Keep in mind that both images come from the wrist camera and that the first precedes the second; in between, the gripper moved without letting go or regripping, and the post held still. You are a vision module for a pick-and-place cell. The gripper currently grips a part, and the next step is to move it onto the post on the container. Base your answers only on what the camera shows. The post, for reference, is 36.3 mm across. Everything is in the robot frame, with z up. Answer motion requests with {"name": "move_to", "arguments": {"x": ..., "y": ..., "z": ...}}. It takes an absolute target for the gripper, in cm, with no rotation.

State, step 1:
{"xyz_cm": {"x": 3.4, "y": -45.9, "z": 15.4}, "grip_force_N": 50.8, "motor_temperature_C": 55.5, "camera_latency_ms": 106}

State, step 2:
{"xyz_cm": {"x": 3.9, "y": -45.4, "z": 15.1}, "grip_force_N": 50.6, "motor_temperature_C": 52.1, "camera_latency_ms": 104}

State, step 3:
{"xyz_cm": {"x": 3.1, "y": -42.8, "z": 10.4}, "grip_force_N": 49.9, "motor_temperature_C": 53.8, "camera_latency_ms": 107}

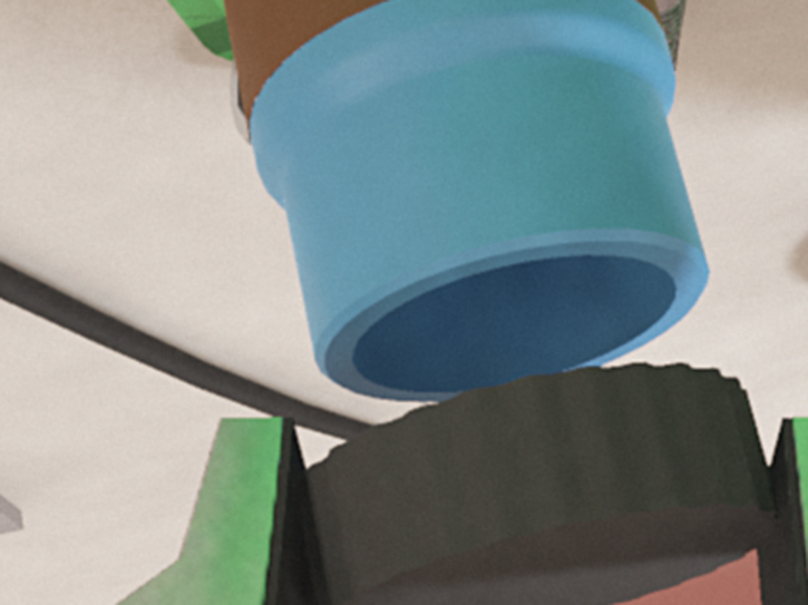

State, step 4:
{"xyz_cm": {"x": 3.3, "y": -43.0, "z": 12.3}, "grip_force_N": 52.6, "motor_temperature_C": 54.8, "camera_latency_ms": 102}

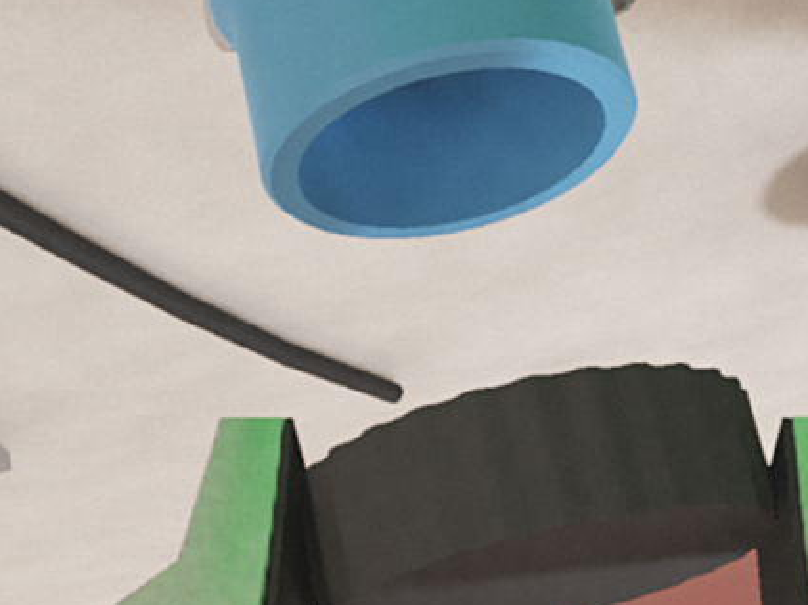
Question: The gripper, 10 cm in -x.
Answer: {"name": "move_to", "arguments": {"x": -6.7, "y": -43.0, "z": 12.3}}

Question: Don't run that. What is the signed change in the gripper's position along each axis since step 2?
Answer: {"x": -0.6, "y": 2.4, "z": -2.8}

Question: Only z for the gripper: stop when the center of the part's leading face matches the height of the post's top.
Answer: {"name": "move_to", "arguments": {"x": 3.3, "y": -43.0, "z": 9.3}}
